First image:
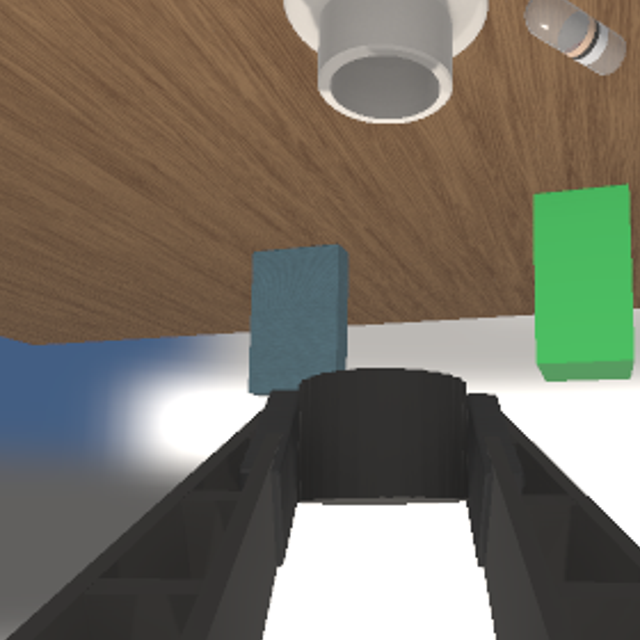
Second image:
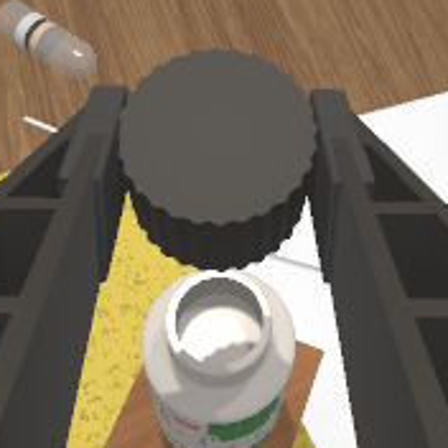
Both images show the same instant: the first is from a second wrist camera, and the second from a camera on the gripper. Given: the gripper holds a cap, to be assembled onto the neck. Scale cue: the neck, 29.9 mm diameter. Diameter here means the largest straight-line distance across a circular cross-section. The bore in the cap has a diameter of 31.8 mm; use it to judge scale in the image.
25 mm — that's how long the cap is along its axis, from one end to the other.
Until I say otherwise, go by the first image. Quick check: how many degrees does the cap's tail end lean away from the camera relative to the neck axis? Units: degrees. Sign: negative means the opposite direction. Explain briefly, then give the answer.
If it were straight, the cap would be seen about 81° from end-on
It's seen about 78° from end-on
Its tail end leans 81 - 78 = 3° nearer to the camera, so its leading end points further from the camera
Final answer: -3

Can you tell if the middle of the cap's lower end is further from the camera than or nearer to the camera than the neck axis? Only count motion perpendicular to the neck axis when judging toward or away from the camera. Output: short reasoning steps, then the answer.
The first image: leading end at (383, 386), neck at (385, 89)
The second image: leading end at (219, 187), neck at (219, 319)
Let g be the gap along the axis, d the offset away from the first image's camera, and s the offset to the right in the first image
s ≈ 0.4 mm
In the first image it looks 59.3 mm out along the axis: 0.85 g + 0.52 d = 59.3
In the second image it looks 26.6 mm out along the axis: 0.31 g + 0.95 d + 0.01 s = 26.6
Solving: g = 65.8 mm, d = 6.5 mm
Final answer: Further
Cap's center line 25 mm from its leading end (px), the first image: (383, 501)
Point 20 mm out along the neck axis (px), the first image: (384, 175)
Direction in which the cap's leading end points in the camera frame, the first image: [-0.01, -0.98, 0.18]
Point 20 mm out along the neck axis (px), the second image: (219, 294)
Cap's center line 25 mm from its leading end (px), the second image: (217, 130)
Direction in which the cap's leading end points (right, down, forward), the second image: [-0.02, 0.51, 0.86]
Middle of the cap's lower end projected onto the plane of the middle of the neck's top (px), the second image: (218, 295)
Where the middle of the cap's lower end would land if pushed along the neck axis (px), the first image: (386, 106)
